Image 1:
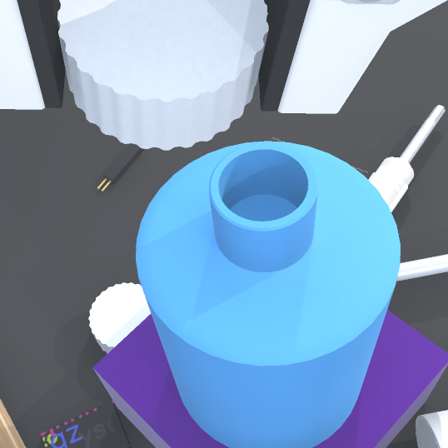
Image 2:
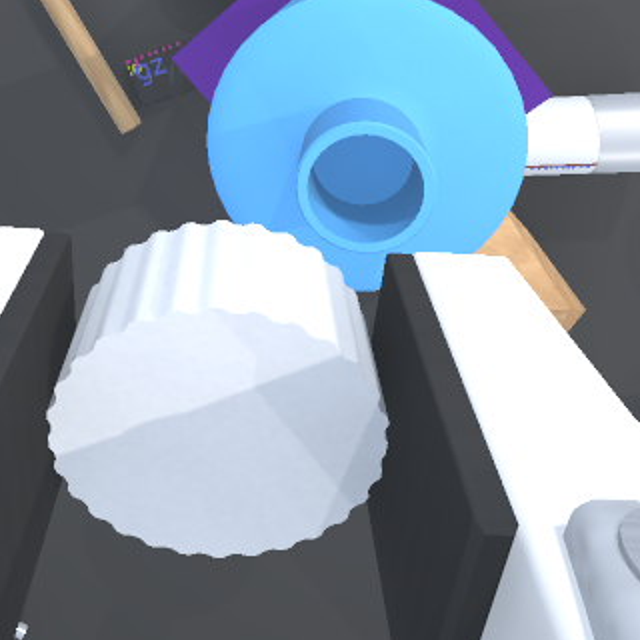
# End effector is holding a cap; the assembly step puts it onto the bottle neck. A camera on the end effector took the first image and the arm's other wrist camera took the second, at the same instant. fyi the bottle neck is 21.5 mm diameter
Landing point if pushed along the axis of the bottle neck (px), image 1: x=188, y=206

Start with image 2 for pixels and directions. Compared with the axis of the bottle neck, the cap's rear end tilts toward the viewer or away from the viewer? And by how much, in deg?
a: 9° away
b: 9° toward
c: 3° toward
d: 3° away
a

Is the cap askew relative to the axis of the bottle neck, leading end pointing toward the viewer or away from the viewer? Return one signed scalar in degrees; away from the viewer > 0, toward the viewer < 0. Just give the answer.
-9

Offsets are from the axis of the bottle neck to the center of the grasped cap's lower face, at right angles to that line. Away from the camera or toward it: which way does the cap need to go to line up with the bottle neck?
toward
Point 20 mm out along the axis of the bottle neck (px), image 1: x=261, y=115
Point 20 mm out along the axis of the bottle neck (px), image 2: x=370, y=248
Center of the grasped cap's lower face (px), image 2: x=223, y=341
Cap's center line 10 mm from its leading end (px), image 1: x=162, y=22

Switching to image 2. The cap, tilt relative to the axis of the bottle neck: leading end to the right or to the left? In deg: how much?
Left, 9°

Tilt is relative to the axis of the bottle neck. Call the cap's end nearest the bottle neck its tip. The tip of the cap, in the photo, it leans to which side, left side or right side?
left
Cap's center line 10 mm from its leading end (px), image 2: x=218, y=425
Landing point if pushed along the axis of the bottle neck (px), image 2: x=266, y=203
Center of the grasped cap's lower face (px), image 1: x=162, y=68
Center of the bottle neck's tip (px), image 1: x=262, y=184
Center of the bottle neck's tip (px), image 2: x=364, y=189
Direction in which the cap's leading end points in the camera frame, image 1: [-0.01, 0.39, 0.92]

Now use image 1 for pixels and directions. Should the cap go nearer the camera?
No

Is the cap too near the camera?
Yes
